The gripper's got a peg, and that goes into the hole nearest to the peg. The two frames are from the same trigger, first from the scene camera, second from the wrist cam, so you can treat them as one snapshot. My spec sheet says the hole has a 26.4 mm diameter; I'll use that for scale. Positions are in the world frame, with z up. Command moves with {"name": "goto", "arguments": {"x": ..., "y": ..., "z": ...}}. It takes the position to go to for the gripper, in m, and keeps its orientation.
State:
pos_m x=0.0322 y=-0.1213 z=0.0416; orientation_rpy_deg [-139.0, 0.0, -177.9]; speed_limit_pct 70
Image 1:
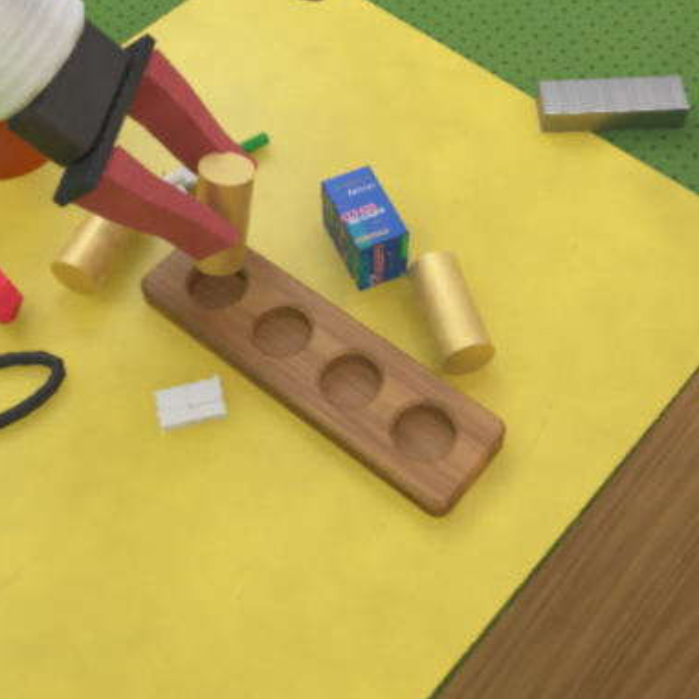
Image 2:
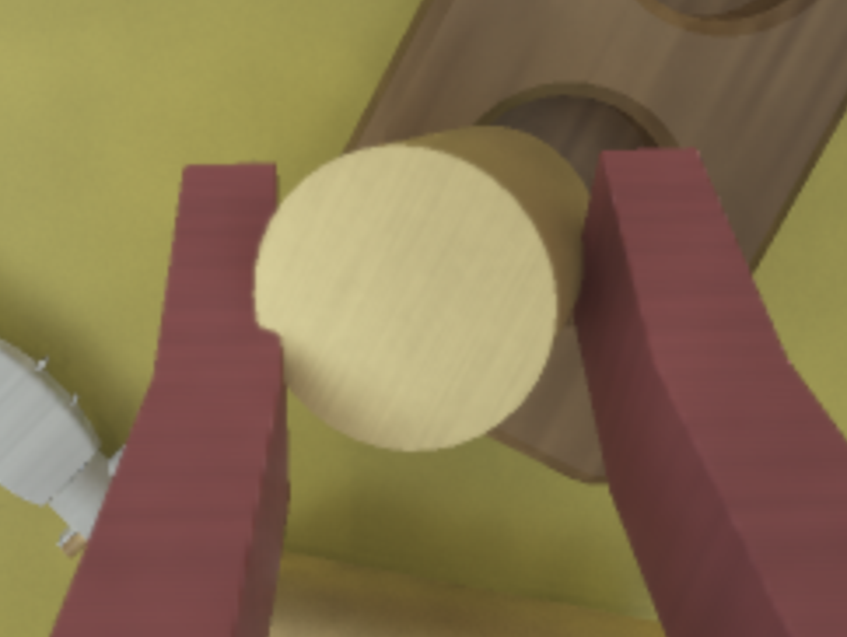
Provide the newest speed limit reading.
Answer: 70%
